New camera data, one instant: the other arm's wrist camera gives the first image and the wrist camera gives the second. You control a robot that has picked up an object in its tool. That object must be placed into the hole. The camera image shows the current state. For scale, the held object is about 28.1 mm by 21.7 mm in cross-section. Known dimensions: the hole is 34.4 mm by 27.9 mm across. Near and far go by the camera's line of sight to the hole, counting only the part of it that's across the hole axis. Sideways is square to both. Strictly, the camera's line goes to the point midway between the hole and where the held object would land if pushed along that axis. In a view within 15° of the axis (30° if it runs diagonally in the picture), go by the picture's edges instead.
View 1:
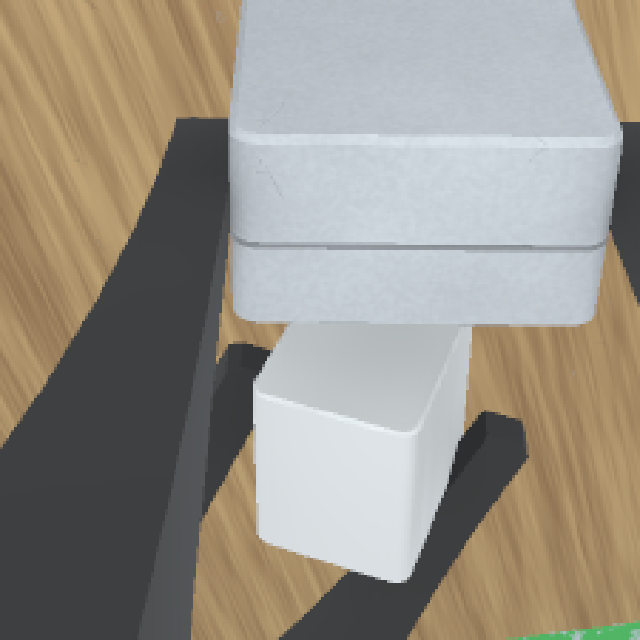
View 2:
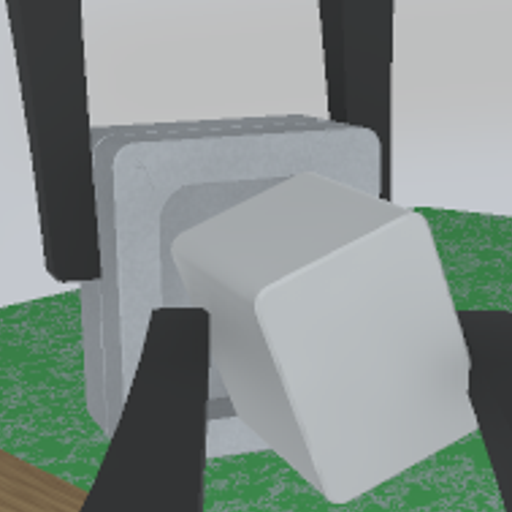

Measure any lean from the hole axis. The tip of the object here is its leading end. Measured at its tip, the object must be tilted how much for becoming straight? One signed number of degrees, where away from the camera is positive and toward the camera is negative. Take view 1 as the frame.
+2°
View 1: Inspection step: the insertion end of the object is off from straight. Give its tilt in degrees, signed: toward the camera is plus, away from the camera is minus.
2°
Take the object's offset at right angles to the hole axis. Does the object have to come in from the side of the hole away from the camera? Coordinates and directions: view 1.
No
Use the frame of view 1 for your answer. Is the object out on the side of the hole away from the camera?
No
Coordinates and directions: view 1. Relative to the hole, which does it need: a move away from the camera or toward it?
away
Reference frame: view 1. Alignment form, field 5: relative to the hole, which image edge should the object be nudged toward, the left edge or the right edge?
Right edge
